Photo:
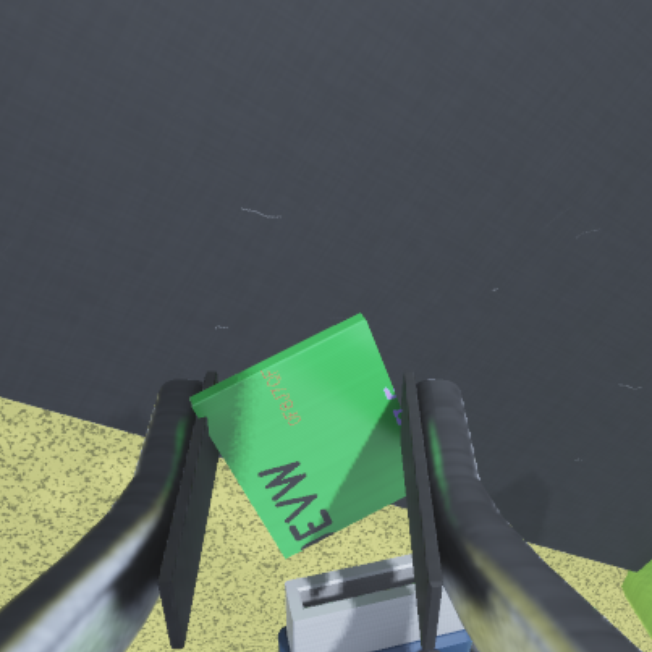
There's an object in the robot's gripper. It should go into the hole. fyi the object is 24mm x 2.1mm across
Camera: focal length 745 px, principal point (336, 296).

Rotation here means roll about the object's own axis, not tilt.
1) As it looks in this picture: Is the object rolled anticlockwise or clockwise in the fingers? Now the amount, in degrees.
19° anticlockwise
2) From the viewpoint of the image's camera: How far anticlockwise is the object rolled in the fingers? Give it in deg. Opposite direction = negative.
19
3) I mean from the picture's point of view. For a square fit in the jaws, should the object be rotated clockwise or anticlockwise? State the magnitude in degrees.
19° clockwise
